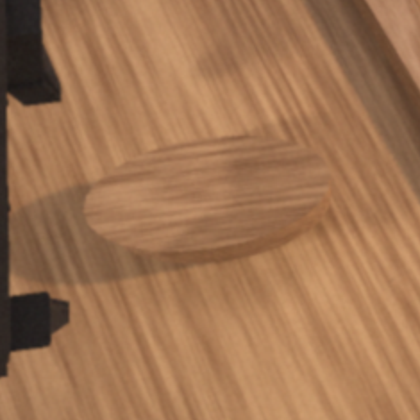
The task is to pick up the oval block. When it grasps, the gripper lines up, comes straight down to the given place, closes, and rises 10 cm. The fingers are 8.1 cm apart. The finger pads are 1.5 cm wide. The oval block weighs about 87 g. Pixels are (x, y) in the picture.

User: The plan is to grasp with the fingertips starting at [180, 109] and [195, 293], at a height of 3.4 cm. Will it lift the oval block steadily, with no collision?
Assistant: Yes.
